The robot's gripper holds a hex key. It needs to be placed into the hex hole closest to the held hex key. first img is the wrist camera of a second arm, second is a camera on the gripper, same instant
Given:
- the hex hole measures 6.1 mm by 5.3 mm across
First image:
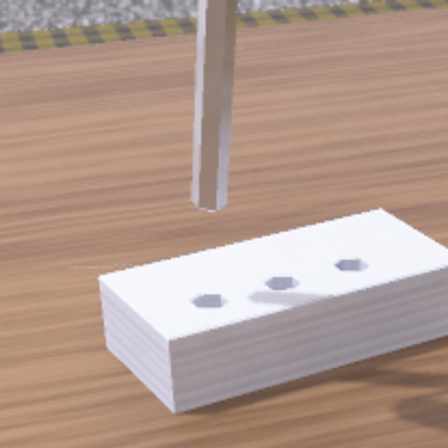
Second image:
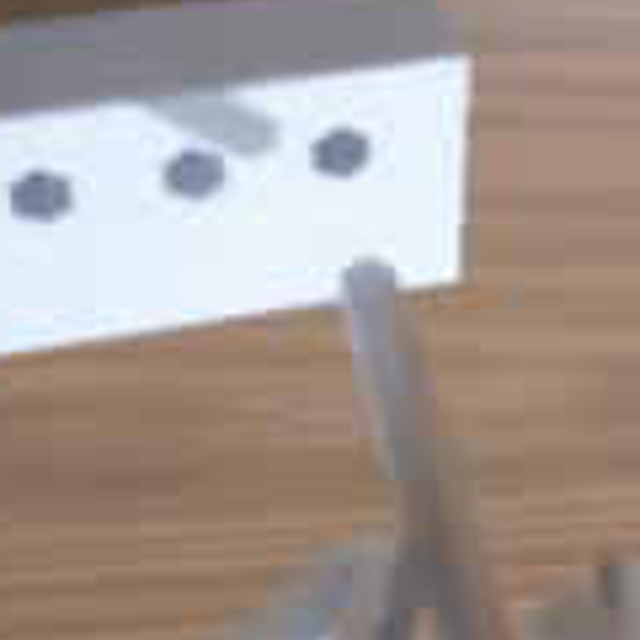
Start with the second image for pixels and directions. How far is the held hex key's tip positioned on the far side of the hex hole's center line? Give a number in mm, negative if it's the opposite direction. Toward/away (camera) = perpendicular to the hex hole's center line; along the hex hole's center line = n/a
0.5
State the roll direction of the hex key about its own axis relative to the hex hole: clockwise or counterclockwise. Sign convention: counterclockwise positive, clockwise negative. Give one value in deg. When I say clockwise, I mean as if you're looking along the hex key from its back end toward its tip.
-4.0
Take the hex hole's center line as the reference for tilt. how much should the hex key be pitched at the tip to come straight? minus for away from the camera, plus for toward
+7.7°
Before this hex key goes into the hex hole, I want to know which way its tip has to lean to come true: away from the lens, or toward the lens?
Toward the lens
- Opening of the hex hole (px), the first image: [210, 300]
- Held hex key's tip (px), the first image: [208, 204]
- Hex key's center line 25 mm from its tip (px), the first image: [216, 35]
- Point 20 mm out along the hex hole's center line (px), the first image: [201, 174]
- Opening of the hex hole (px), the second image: [341, 155]
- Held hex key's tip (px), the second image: [366, 279]
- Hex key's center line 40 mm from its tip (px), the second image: [471, 637]
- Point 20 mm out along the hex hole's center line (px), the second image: [395, 312]
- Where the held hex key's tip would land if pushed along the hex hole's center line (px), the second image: [327, 165]
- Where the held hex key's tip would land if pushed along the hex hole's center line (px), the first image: [214, 296]
